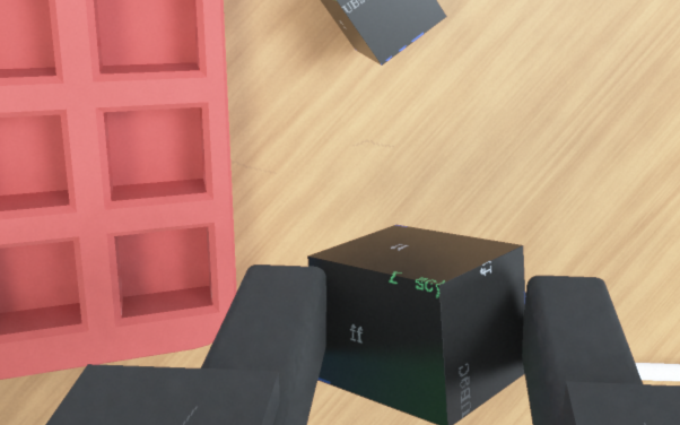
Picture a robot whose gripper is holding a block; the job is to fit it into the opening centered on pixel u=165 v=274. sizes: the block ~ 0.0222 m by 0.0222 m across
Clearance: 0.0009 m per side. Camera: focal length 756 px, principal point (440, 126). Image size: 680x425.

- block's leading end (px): (358, 298)
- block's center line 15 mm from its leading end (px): (421, 314)
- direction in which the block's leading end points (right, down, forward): [-0.77, -0.04, 0.63]
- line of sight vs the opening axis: 24°
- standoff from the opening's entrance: 81.6 mm
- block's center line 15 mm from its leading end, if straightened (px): (381, 339)
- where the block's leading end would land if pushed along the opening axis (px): (285, 168)
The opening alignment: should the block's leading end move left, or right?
left
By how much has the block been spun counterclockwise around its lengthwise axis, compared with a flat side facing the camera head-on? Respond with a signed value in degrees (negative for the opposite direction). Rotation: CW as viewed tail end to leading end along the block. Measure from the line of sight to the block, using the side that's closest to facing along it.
28
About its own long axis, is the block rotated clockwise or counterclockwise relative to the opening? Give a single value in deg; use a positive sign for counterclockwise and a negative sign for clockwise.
0
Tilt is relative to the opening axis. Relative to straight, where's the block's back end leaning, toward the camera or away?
It's leaning toward the camera.
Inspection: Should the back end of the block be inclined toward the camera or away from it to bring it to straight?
The back end should be inclined 3° away from the camera.
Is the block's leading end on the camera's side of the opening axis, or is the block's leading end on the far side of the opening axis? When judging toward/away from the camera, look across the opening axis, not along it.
camera's side
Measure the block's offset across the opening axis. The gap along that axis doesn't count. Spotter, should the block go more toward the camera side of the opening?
No
